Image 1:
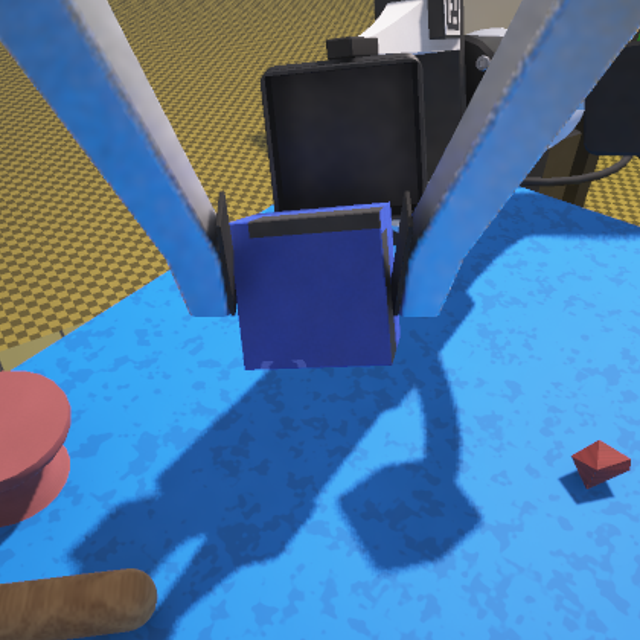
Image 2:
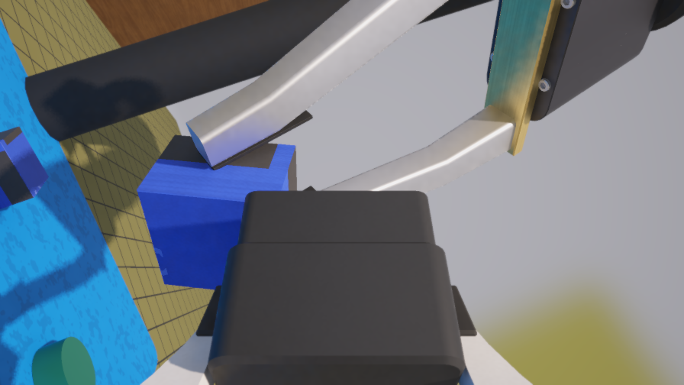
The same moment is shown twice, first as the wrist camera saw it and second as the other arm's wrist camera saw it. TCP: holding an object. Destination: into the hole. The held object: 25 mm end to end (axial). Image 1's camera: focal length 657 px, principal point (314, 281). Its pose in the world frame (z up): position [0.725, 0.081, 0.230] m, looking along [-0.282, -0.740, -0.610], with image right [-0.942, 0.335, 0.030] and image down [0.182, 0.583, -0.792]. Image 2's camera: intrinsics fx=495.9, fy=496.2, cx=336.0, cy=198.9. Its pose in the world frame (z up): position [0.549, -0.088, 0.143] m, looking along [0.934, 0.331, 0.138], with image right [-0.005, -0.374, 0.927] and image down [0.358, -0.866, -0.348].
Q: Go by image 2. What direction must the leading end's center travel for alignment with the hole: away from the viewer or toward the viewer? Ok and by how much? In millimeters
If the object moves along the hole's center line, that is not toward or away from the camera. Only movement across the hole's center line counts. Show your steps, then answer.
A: Leading end at (214, 248), hole at (336, 245)
Gap along the axis ≈ 4.5 mm
Pushed straight in, it lands at (212, 262)
Its miss has a component of 27.9 px away from the viewer
Scale that way ≈ 2.39 px/mm
Offset = 27.9 / 2.39 = 11.7 mm
Answer: 11.7 mm toward

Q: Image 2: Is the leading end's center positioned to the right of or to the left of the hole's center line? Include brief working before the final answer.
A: Leading end at (214, 248), hole at (336, 245)
Gap along the axis ≈ 4.5 mm
Pushed straight in, it lands at (212, 262)
Its miss has a component of 121.9 px to the left
Scale that way ≈ 4.06 px/mm
Offset = 121.9 / 4.06 = 30.0 mm
Answer: left

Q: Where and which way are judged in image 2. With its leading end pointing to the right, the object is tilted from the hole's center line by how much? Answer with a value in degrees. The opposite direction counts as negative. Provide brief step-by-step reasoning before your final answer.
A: Leading end at (214, 248)
20 mm back along its center line: (235, 199)
If it were straight, that would be at (226, 192)
The difference has a component of 9.6 px to the right
At about 3.53 px/mm, that's 9.6 / 3.53 = 2.7 mm
Its back end leans asin(2.7 / 20) = 8° that way, so its leading end points to the left
Answer: -8

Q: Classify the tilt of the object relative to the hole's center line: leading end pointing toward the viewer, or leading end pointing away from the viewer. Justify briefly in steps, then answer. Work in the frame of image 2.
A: Leading end at (214, 248)
20 mm back along its center line: (235, 199)
If it were straight, that would be at (226, 192)
The difference has a component of 5.7 px away from the viewer
At about 2.34 px/mm, that's 5.7 / 2.34 = 2.4 mm
Its back end leans asin(2.4 / 20) = 7° that way, so its leading end points toward the viewer
Answer: toward

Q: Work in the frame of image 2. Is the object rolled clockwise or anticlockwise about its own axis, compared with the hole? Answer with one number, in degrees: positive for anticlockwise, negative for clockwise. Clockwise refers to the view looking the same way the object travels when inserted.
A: 1

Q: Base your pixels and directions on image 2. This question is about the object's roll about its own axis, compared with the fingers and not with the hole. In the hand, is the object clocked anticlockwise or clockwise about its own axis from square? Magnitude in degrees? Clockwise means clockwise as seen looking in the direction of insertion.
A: 6° anticlockwise
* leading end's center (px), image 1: (329, 273)
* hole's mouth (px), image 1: (346, 146)
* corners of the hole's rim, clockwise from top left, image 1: (264, 76), (417, 61), (424, 213), (280, 225)
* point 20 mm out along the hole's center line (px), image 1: (345, 155)
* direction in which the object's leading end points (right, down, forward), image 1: [0.20, -0.19, 0.96]
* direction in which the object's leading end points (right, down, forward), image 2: [-0.12, 0.63, -0.77]
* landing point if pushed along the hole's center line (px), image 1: (329, 269)

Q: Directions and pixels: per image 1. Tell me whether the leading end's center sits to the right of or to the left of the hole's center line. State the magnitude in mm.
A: 3.9 mm left

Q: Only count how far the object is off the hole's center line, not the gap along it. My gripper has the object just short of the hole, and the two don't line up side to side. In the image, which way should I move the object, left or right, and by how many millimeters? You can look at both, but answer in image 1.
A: Right, 3.9 mm
